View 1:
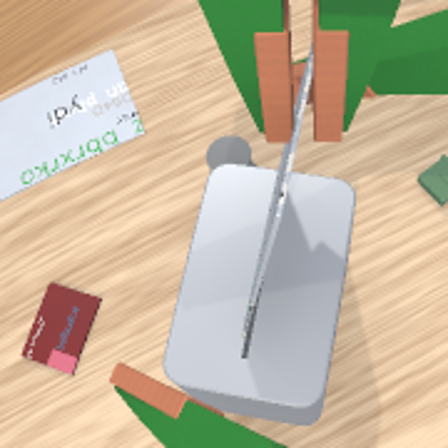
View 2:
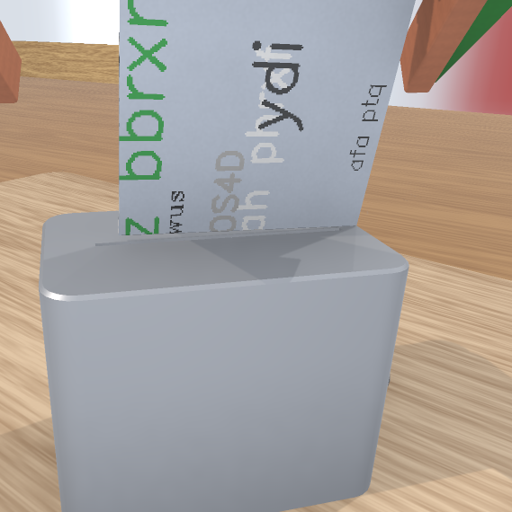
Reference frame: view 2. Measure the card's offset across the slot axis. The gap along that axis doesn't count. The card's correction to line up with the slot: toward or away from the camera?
Toward
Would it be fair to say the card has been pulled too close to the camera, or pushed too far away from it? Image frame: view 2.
pushed
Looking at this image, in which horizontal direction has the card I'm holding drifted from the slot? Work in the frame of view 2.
To the right.
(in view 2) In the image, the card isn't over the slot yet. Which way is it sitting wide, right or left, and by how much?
Right, 4.0 mm
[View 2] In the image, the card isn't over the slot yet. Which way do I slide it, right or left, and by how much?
Left, 4.0 mm
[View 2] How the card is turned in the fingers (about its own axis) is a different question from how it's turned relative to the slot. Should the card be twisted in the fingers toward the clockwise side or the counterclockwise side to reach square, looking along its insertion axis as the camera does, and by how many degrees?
the counterclockwise side, 11.5 degrees
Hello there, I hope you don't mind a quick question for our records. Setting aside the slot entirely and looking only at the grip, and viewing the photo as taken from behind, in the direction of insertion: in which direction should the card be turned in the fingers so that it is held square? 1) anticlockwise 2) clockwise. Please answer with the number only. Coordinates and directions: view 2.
1
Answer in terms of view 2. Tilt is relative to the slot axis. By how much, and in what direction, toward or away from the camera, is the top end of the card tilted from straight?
9.2° toward the camera
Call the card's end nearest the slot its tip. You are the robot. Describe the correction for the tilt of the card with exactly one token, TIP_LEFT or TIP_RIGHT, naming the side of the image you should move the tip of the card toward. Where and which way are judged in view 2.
TIP_RIGHT
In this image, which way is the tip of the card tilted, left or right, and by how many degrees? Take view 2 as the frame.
Left, 4.2 degrees
